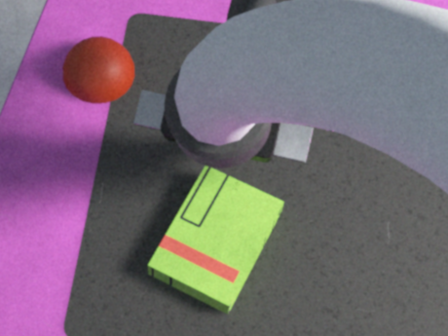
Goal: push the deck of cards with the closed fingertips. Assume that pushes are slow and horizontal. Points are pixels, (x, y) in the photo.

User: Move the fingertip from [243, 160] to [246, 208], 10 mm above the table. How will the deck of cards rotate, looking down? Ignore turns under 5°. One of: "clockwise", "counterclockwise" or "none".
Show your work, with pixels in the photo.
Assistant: In the photo, it goes mostly down.
The center of mass is at [216, 237].
The push's line passes right of the center of mass.
Pushing down, right of the center of mass, turns it clockwise.
Answer: clockwise
